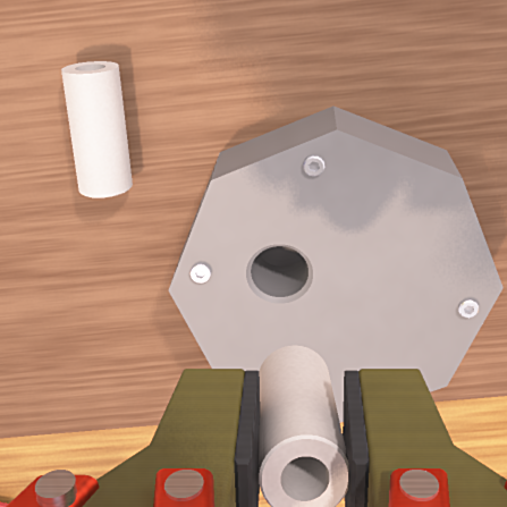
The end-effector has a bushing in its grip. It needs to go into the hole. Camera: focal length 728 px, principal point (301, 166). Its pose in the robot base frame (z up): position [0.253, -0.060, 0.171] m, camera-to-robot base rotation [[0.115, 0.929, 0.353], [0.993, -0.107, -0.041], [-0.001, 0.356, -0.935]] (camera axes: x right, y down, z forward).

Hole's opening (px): (279, 274)
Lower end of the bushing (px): (293, 379)
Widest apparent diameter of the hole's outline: 58 px
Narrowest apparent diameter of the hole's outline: 51 px
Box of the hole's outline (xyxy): [250, 248, 308, 299]
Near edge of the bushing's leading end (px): (294, 345)
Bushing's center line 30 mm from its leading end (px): (305, 478)

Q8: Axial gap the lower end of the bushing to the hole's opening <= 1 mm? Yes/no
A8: No
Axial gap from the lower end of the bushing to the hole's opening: 44 mm
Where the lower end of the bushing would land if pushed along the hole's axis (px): (295, 261)

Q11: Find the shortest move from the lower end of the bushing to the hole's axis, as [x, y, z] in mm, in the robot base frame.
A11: [3.0, -4.2, 0.0]

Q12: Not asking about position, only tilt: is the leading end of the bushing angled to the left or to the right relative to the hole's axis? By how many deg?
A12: Left, 3 degrees

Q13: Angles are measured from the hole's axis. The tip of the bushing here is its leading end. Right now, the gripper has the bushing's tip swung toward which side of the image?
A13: Left

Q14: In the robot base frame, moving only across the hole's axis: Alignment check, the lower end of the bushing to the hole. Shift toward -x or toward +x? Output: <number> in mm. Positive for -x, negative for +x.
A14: -3

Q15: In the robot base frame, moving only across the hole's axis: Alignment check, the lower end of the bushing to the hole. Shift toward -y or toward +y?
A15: -y

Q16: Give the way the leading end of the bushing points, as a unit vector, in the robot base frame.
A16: [0.18, -0.09, -0.98]

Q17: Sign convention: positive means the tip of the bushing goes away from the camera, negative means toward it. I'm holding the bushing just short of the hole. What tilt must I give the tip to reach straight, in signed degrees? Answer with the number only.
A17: -11

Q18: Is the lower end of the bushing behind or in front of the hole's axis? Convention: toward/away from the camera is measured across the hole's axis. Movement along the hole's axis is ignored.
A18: In front
